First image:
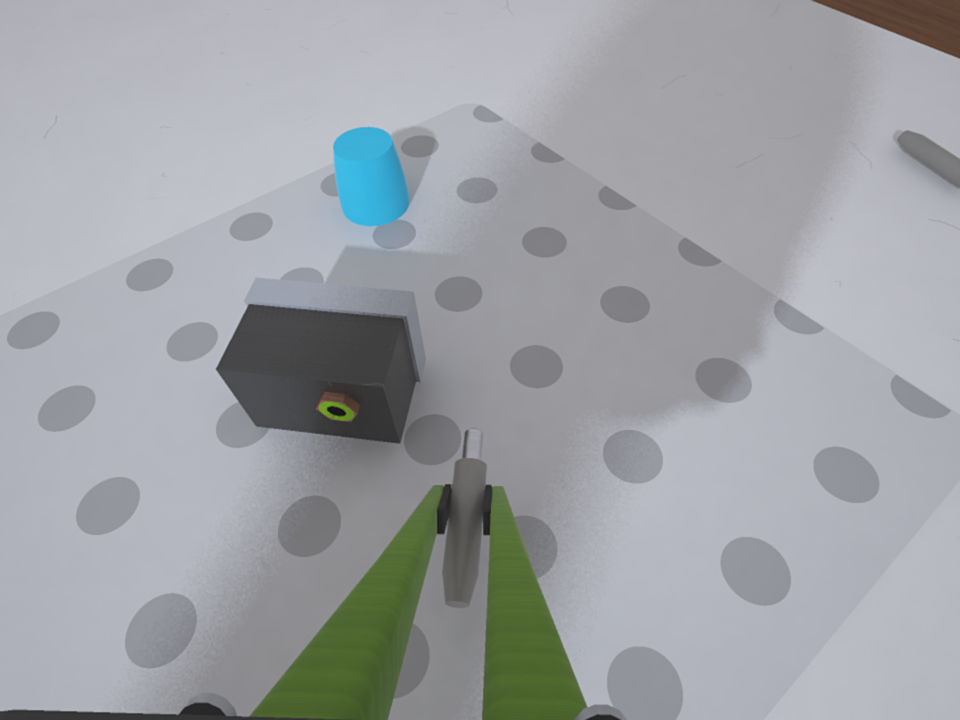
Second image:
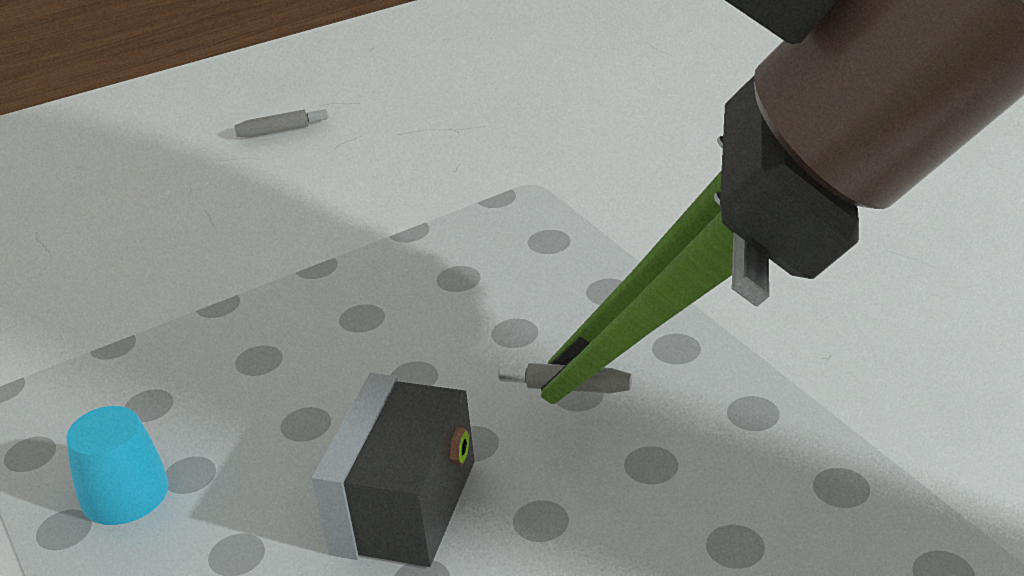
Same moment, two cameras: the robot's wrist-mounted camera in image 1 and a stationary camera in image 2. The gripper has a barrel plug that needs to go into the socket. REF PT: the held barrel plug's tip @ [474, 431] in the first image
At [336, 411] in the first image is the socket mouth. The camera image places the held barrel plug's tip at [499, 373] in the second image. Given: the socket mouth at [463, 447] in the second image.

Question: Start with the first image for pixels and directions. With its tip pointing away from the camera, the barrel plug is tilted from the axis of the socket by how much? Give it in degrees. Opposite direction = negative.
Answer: 2.4

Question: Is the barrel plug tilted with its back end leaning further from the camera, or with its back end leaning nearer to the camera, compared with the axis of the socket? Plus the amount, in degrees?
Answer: nearer, 2.4 degrees

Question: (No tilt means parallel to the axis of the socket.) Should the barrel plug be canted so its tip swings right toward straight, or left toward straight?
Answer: Right

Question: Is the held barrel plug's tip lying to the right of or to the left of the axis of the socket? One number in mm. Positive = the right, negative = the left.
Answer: 40.4

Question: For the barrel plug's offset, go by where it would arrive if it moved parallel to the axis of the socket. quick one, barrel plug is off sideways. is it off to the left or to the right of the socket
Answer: to the right
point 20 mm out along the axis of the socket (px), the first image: [315, 473]
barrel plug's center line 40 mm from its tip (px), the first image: [460, 571]
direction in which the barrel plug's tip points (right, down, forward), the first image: [0.08, -0.79, 0.60]
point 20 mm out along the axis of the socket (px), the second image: [521, 455]
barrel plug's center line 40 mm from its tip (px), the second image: [608, 380]
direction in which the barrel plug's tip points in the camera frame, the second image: [-0.97, -0.05, 0.22]
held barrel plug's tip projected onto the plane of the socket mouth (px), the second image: [498, 373]
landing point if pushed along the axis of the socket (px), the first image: [474, 430]
